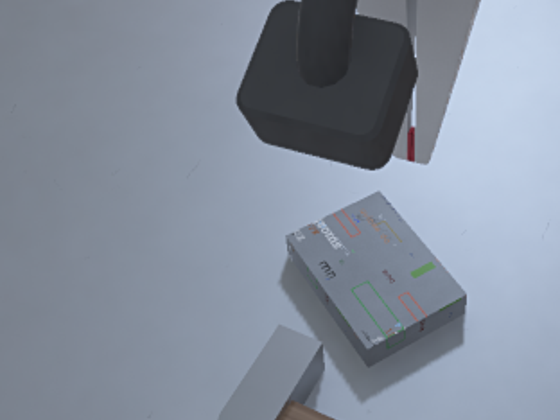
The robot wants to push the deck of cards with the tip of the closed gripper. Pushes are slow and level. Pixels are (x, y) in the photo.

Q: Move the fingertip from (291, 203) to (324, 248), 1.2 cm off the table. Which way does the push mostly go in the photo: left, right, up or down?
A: down

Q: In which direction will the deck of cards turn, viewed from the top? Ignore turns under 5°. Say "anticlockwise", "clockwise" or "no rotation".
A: anticlockwise
